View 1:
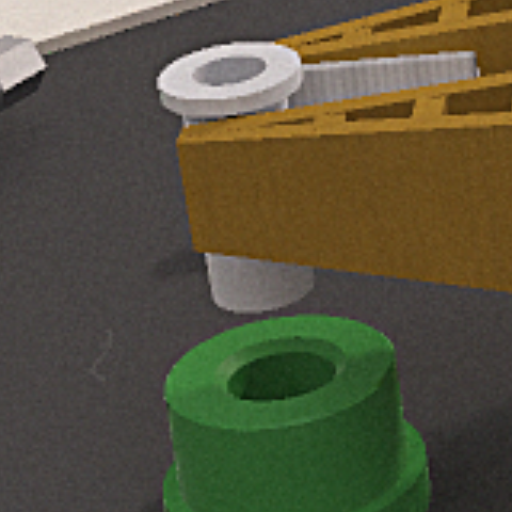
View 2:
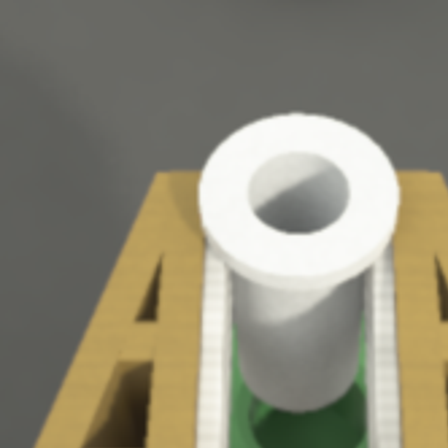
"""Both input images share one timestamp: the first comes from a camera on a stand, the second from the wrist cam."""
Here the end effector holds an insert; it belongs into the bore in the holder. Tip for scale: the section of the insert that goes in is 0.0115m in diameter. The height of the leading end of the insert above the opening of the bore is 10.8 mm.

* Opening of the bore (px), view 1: (280, 368)
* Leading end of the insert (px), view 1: (263, 287)
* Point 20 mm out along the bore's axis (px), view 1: (256, 209)
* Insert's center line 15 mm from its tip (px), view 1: (244, 166)
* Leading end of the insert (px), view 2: (298, 356)
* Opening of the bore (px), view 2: (308, 408)
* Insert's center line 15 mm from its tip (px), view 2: (298, 272)
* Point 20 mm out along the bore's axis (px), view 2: (310, 310)
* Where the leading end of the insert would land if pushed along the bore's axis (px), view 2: (298, 406)
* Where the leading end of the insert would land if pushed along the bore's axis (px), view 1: (276, 373)
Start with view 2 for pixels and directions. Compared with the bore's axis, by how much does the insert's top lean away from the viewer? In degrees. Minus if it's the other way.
1
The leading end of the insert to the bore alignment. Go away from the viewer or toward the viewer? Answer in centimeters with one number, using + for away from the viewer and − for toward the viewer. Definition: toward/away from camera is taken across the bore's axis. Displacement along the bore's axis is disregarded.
-0.02
